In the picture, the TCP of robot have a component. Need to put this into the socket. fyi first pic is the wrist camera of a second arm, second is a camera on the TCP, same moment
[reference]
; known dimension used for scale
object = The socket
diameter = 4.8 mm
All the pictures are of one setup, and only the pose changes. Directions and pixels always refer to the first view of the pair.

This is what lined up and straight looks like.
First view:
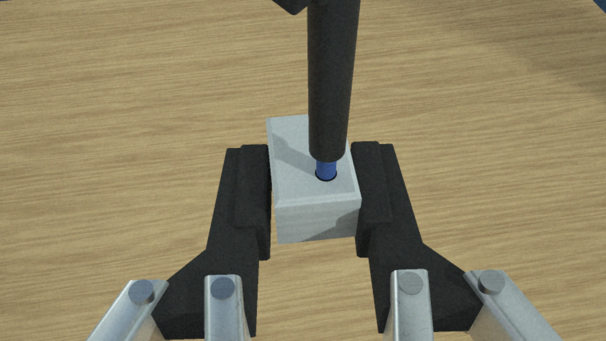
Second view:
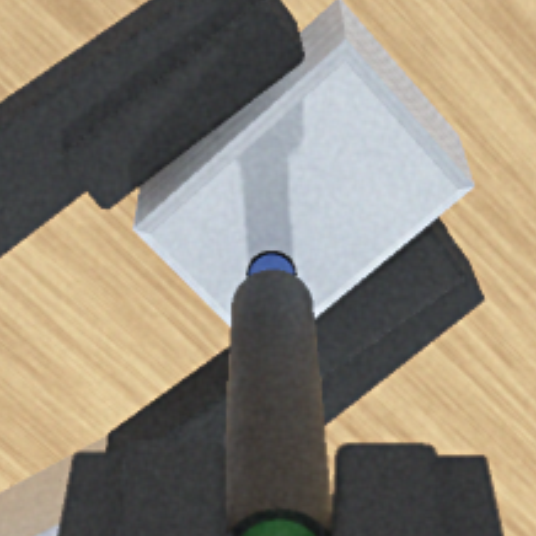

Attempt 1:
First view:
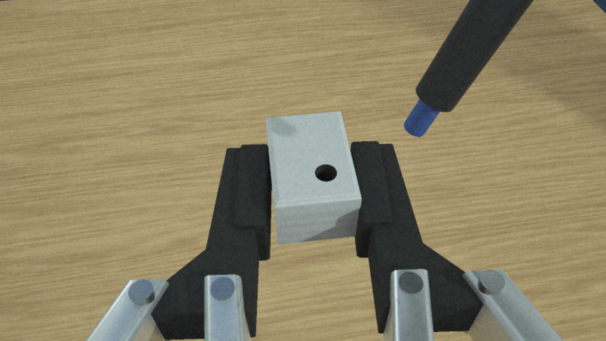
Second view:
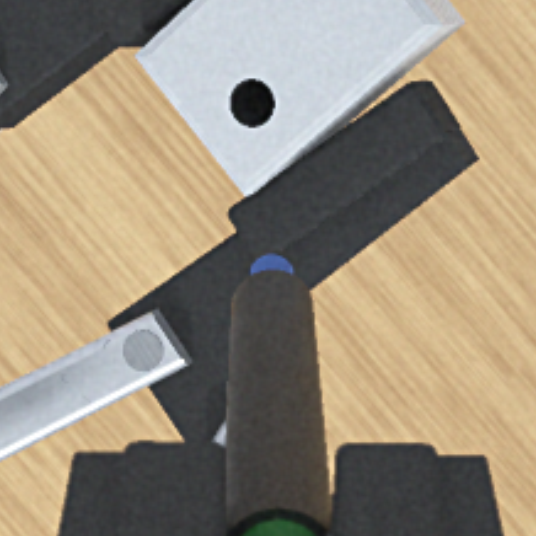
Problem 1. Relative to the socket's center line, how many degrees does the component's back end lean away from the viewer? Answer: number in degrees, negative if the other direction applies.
9
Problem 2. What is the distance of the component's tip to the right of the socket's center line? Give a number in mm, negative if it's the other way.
16
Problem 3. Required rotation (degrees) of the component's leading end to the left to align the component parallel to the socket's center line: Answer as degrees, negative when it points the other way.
-18
